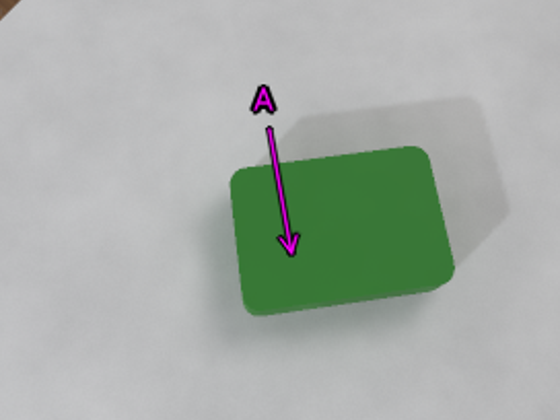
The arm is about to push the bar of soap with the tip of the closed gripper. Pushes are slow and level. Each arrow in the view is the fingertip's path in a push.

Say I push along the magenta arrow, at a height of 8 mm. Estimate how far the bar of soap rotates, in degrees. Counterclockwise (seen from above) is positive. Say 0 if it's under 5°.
36
